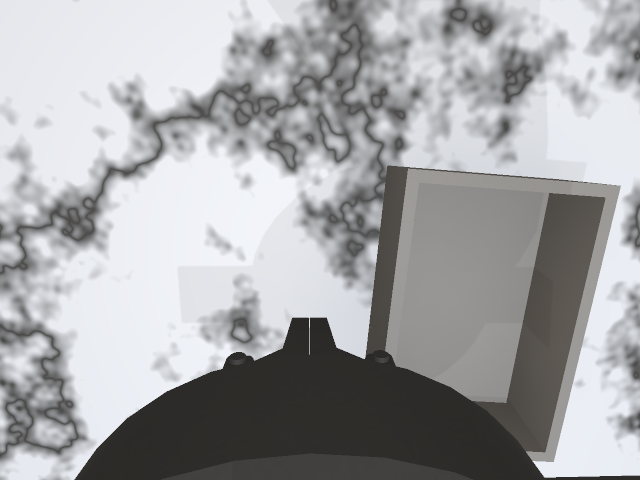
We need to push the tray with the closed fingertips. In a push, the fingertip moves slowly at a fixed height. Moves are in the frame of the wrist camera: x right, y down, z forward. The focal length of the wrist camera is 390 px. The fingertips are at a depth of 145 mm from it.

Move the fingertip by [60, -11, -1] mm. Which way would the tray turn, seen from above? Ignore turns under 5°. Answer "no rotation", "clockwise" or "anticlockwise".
no rotation

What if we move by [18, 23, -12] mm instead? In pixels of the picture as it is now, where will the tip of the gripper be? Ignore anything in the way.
[361, 420]

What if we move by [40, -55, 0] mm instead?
[416, 194]
